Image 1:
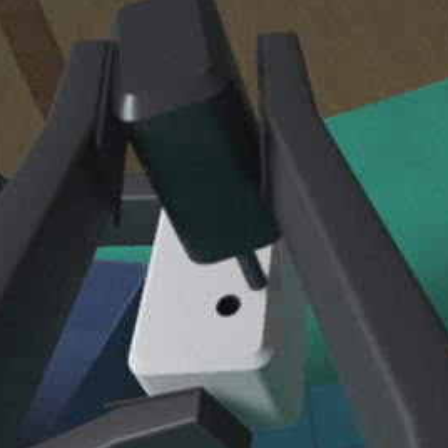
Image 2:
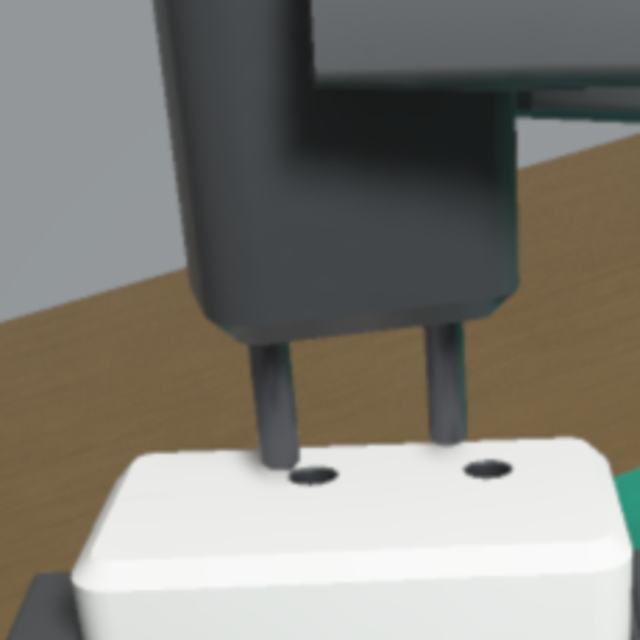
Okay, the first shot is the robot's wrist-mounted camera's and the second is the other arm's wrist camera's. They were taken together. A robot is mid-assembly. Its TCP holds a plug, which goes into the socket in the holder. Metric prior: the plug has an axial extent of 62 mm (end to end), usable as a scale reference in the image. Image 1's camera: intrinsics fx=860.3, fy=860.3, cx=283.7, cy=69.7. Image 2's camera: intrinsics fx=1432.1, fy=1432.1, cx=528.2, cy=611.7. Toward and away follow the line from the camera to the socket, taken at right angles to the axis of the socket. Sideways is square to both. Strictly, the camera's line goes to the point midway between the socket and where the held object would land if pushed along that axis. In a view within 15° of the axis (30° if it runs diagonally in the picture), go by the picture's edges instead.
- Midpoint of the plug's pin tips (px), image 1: (250, 249)
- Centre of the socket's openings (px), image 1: (233, 267)
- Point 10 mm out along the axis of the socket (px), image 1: (220, 240)
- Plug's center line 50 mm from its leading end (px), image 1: (181, 86)
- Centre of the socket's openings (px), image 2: (401, 472)
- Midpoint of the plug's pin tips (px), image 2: (366, 452)
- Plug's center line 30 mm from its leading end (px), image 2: (345, 175)
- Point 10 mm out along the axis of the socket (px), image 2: (395, 385)
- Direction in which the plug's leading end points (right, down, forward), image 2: [0.02, 0.88, 0.48]
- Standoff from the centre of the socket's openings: 1 mm
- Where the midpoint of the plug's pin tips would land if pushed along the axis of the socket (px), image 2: (367, 460)
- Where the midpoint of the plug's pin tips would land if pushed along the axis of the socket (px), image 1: (251, 252)
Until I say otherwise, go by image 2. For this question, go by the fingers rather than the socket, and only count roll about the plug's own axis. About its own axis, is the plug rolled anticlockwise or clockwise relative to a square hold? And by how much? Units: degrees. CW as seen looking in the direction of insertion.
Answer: Anticlockwise, 8 deg
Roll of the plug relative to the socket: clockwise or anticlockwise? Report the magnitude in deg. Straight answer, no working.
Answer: Anticlockwise, 16 deg
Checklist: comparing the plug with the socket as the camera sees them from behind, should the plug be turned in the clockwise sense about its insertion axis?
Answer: Yes
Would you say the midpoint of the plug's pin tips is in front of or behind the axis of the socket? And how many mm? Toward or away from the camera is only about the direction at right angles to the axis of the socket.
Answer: Behind, 4 mm
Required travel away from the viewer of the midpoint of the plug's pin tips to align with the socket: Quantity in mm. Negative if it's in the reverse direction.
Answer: -4
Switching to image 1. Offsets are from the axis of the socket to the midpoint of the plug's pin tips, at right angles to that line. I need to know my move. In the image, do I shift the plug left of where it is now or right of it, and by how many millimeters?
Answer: Left of it, 5 mm
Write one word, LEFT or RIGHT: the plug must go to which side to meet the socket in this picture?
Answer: LEFT
